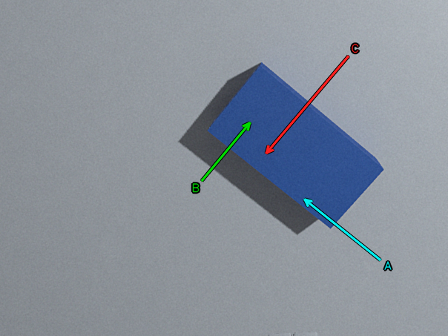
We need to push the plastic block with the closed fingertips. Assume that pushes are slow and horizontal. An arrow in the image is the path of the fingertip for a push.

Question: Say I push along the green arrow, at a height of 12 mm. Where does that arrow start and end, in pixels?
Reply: From [202, 180] to [249, 123]

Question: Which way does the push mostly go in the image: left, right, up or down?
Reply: up

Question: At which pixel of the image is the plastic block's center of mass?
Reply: [295, 145]

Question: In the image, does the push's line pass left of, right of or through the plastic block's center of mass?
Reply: Left of it

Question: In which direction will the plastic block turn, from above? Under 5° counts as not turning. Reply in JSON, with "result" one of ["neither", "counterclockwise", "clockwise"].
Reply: {"result": "clockwise"}
